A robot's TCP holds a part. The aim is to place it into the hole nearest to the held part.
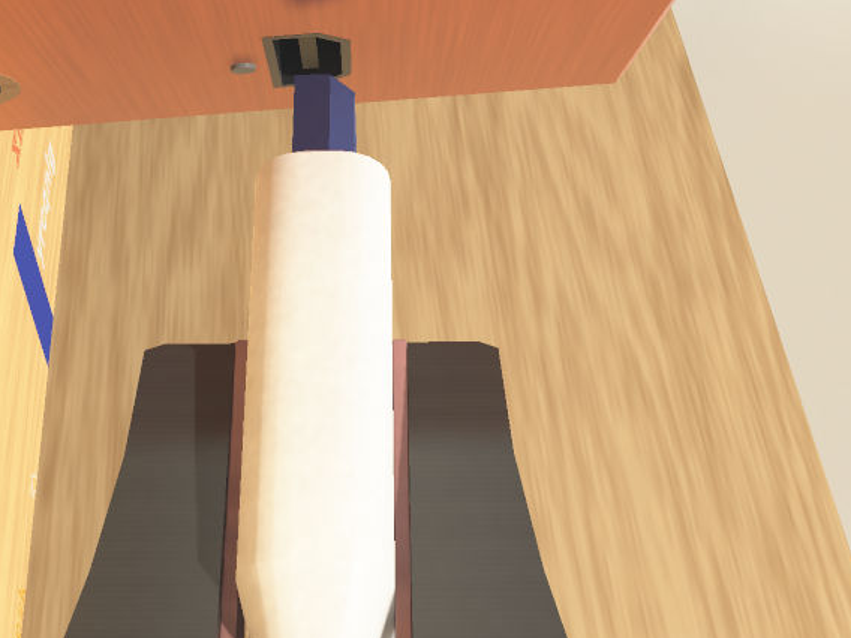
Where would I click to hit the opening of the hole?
(309, 60)

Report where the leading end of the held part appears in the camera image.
(327, 129)

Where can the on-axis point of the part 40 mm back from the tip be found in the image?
(319, 614)

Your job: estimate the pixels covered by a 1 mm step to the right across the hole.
12.4

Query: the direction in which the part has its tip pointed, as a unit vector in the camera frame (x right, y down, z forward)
[0.01, -0.83, 0.56]

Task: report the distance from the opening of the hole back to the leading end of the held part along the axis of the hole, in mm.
5.9 mm

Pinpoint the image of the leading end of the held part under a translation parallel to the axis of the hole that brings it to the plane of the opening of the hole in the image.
(322, 57)

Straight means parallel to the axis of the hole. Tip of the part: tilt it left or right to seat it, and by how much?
Left by 4.3°

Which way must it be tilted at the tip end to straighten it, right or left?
left

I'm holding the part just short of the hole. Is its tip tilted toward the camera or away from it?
Away from the camera.

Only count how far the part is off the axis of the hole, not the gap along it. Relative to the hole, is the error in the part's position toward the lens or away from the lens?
Toward the lens

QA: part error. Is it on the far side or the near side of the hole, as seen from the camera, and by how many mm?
Near side, 0.8 mm
